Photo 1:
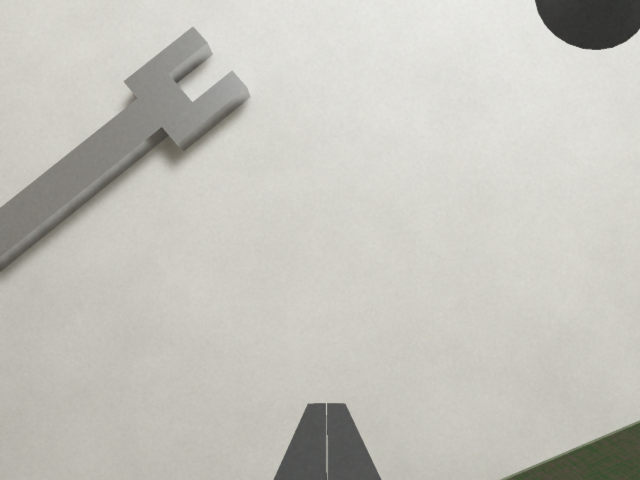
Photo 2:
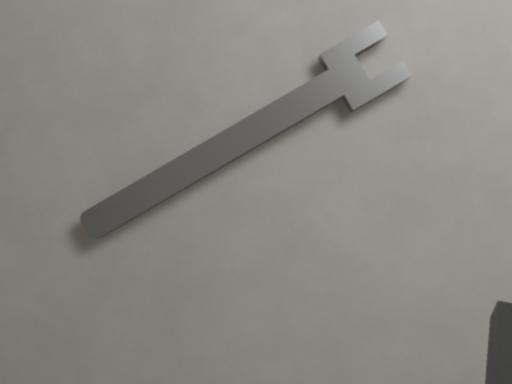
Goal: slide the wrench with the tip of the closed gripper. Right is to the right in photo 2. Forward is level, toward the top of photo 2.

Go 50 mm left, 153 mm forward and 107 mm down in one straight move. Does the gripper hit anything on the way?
Yes
